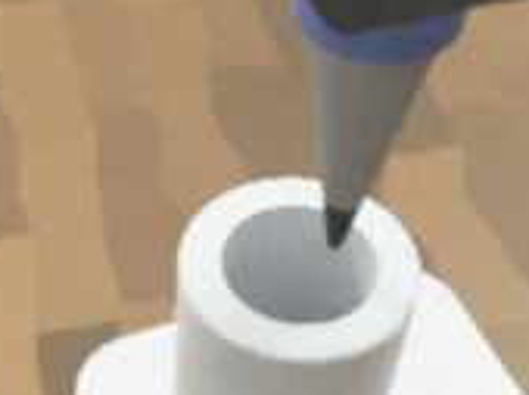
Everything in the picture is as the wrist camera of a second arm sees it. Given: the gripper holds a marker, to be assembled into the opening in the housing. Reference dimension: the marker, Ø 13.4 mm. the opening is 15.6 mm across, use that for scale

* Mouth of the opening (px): (299,262)
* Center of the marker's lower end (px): (334,244)
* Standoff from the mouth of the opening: 4.0 mm
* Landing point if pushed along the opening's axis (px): (329,271)

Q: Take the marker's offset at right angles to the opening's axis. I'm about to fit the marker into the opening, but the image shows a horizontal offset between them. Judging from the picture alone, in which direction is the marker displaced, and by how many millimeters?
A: Right, 3.0 mm.

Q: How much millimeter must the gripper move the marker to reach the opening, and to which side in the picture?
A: 3.0 mm to the left

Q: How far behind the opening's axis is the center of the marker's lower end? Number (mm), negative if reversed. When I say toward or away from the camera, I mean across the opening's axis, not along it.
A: -0.5
